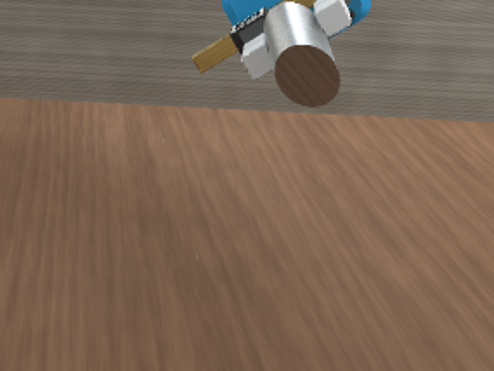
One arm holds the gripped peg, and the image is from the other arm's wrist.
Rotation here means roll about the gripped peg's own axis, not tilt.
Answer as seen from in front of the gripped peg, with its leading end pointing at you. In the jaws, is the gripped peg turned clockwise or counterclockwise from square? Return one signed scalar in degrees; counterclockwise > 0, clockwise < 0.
8
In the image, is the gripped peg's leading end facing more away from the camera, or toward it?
Toward
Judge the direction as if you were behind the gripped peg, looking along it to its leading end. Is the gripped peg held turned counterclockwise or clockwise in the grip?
Clockwise
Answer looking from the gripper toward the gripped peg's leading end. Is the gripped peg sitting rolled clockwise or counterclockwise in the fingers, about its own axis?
Clockwise
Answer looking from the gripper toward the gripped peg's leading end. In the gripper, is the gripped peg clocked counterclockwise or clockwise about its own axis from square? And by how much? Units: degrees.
Clockwise, 8°
